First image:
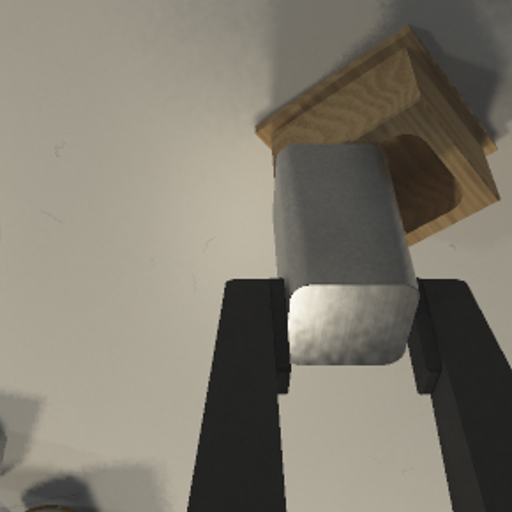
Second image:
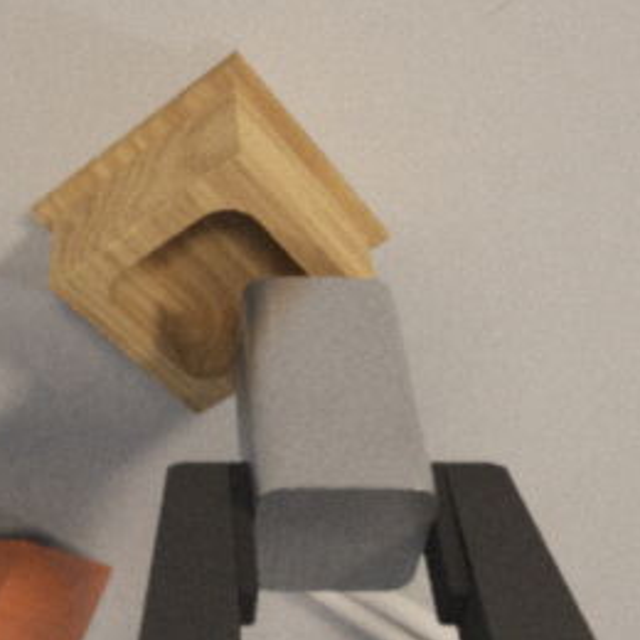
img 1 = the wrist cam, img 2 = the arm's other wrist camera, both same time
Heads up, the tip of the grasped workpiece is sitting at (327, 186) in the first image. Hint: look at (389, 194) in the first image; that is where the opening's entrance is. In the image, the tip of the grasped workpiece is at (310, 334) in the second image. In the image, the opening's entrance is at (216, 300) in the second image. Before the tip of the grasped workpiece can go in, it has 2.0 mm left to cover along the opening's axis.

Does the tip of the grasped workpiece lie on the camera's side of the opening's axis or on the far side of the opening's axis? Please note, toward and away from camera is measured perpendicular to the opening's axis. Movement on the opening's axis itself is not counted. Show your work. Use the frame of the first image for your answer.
The first image: leading end at (327, 186), opening at (389, 194)
The second image: leading end at (310, 334), opening at (216, 300)
Let g be the gap along the axis, d the offset away from the first image's camera, and s the offset to the right in the first image
s ≈ -9.7 mm
In the first image it looks -3.5 mm out along the axis: 0.68 g + 0.73 d + 0.04 s = -3.5
In the second image it looks 4.7 mm out along the axis: 0.64 g - 0.76 d + 0.13 s = 4.7
Solving: g = 2.0 mm, d = -6.1 mm
Answer: Camera's side
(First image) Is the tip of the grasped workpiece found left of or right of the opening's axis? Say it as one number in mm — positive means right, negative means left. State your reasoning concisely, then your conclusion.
Leading end at (327, 186), opening at (389, 194)
Gap along the axis ≈ 2.0 mm
Pushed straight in, it lands at (326, 178)
Its miss has a component of 59.3 px left
Scale that way ≈ 6.1 px/mm
Offset = 59.3 / 6.1 = 9.7 mm
Answer: -9.7
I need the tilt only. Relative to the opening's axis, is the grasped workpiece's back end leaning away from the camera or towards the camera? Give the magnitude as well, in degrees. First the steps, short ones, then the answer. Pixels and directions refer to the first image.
If it were straight, the grasped workpiece would be seen about 42° from end-on
It's seen about 40° from end-on
Its back end leans 42 - 40 = 2° towards the camera, so its leading end points away from the camera
Answer: Towards, 2 degrees
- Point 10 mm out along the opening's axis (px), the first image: (398, 235)
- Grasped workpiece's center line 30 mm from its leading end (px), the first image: (349, 326)
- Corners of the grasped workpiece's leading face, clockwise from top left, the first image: (277, 143), (388, 143), (372, 225), (271, 225)
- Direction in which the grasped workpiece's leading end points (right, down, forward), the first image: [0.00, -0.72, 0.69]
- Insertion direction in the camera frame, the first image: [0.00, -0.74, 0.67]
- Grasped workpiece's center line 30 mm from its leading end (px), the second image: (338, 541)
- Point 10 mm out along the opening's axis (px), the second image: (220, 359)
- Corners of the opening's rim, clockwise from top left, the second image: (91, 292), (234, 194), (340, 308), (201, 390)
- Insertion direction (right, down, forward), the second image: [0.00, -0.74, 0.67]
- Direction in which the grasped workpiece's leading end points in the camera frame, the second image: [0.00, -0.76, 0.65]
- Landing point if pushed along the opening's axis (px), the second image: (309, 323)
